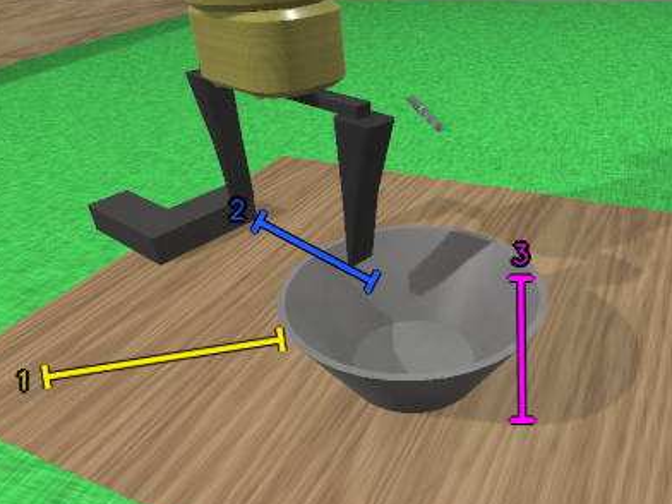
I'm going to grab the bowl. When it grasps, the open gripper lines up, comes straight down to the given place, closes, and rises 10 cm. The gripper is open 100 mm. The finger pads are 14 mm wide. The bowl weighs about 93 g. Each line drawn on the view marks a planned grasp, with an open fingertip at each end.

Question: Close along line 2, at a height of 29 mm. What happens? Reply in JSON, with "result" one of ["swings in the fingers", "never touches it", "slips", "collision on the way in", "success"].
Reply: {"result": "swings in the fingers"}
